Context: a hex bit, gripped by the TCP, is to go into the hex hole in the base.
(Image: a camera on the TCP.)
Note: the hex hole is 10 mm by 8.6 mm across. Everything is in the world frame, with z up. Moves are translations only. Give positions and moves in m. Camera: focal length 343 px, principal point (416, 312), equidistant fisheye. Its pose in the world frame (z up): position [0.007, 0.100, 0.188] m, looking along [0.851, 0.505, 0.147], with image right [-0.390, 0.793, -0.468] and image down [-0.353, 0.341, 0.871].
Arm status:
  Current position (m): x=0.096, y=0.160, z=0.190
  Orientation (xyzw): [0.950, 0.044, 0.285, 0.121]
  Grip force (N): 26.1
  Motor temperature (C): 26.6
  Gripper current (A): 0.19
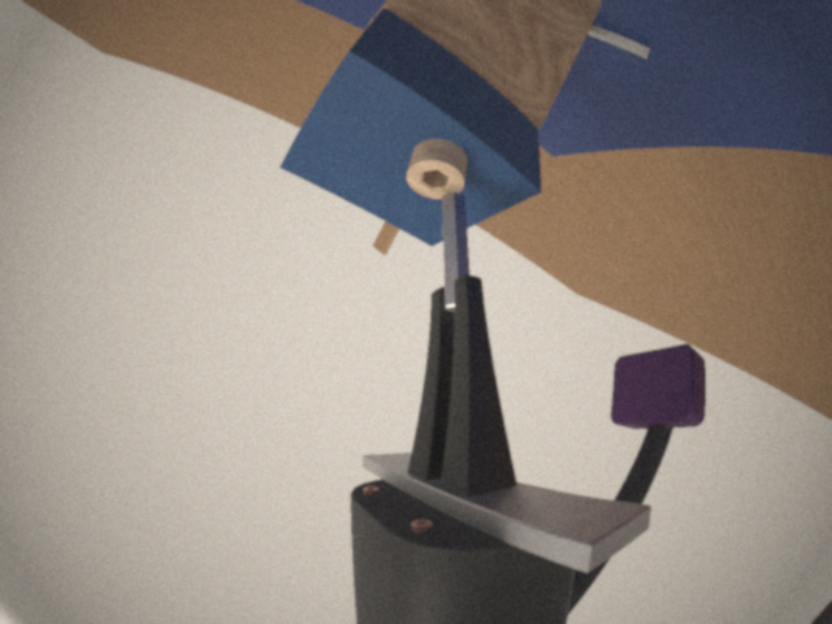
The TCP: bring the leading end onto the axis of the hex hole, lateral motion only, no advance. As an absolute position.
x=0.096, y=0.152, z=0.190

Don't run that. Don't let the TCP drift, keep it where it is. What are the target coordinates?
x=0.096, y=0.160, z=0.190

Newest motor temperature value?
26.6 C
